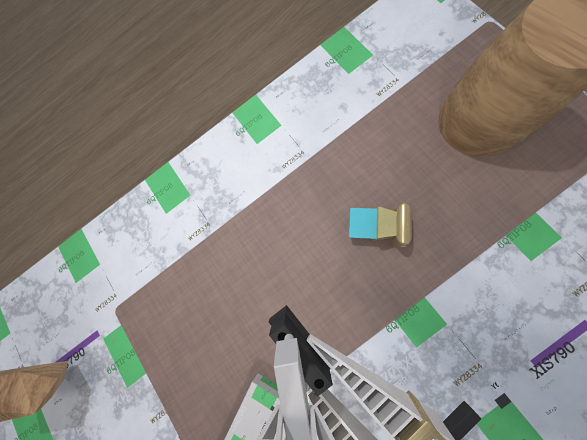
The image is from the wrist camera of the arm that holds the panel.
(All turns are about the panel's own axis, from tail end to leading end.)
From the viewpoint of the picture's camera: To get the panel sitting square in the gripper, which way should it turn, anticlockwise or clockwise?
clockwise
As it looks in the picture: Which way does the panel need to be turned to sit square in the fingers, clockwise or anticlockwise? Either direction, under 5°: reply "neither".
clockwise
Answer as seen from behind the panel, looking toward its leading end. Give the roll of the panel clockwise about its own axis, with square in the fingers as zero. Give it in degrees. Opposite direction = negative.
-11
